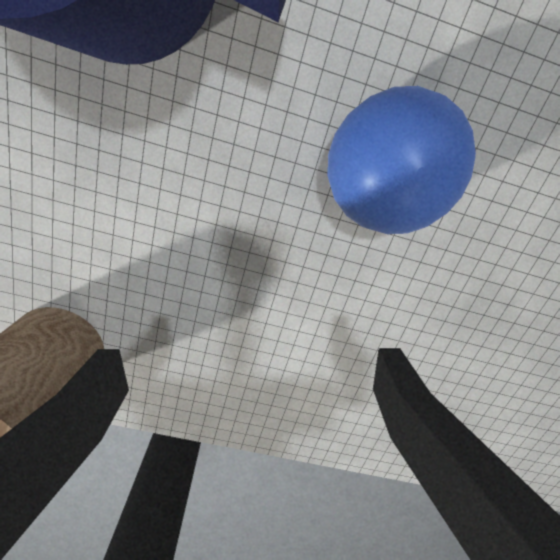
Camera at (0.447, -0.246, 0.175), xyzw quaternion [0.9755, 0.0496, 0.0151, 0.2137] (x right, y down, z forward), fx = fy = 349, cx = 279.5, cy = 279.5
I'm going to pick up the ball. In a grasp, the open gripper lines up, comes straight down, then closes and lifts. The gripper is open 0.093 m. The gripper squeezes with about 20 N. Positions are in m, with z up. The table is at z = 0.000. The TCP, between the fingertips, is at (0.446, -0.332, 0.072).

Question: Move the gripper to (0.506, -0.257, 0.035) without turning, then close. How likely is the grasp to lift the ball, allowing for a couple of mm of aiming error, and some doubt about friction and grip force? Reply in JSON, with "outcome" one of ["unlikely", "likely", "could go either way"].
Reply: {"outcome": "likely"}

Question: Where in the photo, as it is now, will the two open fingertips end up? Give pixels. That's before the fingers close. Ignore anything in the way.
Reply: (304, 166) and (543, 166)

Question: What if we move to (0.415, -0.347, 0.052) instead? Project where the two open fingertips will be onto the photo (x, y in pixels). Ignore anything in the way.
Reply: (73, 363) and (286, 362)

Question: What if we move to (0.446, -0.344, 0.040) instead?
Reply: (153, 347) and (352, 346)

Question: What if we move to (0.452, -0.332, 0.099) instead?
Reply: (106, 432) and (416, 431)

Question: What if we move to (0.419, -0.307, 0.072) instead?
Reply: (35, 306) and (311, 305)
